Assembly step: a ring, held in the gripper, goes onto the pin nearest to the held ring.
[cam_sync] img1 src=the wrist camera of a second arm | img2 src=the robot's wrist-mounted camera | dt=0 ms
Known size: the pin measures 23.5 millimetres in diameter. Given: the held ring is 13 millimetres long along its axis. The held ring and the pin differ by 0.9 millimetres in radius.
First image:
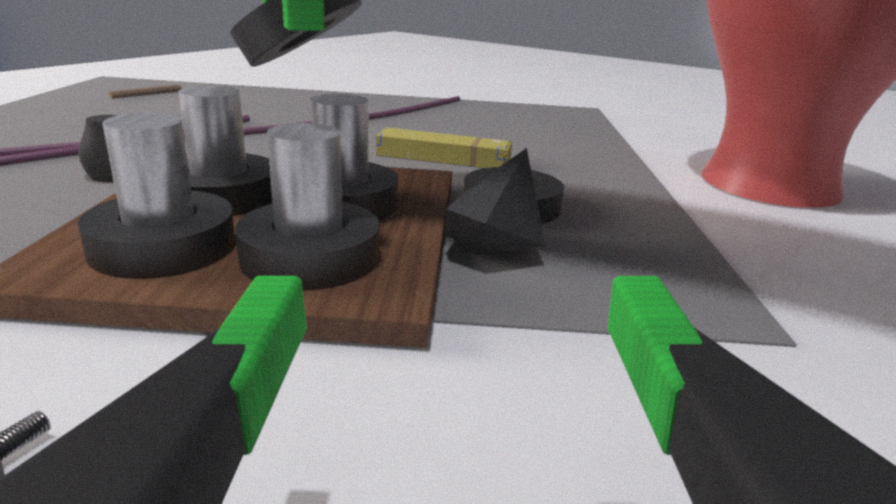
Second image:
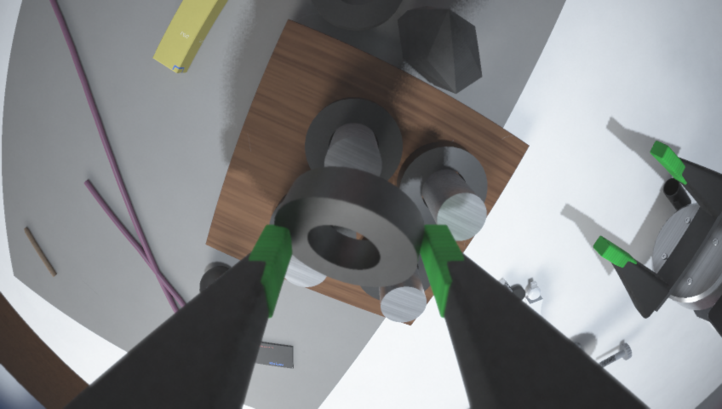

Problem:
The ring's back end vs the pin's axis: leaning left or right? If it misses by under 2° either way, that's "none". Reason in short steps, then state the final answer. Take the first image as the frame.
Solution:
Leading end at (307, 35)
10 mm back along its center line: (292, 10)
If it were straight, that would be at (305, 7)
The difference has a component of 13.6 px left
At about 2.72 px/mm, that's 13.6 / 2.72 = 5.0 mm
Its back end leans asin(5.0 / 10) = 30° that way, so its leading end points right
So: Left
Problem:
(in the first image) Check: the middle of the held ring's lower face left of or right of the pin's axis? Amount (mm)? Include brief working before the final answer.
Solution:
Leading end at (307, 35), pin at (339, 99)
Gap along the axis ≈ 24.9 mm
Pushed straight on, it lands at (310, 100)
Its miss has a component of 29.5 px left
Scale that way ≈ 2.51 px/mm
Offset = 29.5 / 2.51 = 11.8 mm
So: Left, 11.8 mm
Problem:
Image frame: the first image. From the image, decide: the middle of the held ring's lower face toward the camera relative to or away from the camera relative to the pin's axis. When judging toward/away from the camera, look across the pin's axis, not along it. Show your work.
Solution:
The first image: leading end at (307, 35), pin at (339, 99)
The second image: leading end at (354, 218), pin at (353, 165)
Let g be the gap along the axis, d the offset away from the first image's camera, and s the offset to the right in the first image
s ≈ -11.7 mm
In the first image it looks 23.7 mm out along the axis: 0.98 g + 0.2 d = 23.7
In the second image it looks 1.2 mm across the axis (right is positive): -0.99 d + 0.17 s = 1.2
Solving: g = 24.8 mm, d = -3.2 mm
So: Toward
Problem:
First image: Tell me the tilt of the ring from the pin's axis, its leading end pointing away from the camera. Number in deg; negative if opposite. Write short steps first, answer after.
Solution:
If it were straight, the ring would be seen about 84° from end-on
It's seen about 96° from end-on
Its back end leans 96 - 84 = 12° away from the camera, so its leading end points toward the camera
So: -12
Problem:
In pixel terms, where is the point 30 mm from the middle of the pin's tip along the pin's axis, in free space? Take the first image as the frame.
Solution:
(337, 21)
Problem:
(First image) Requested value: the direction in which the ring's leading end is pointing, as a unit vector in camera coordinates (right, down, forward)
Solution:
[0.48, 0.83, 0.29]
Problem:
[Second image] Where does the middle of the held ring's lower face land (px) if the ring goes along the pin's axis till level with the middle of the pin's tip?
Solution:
(355, 193)
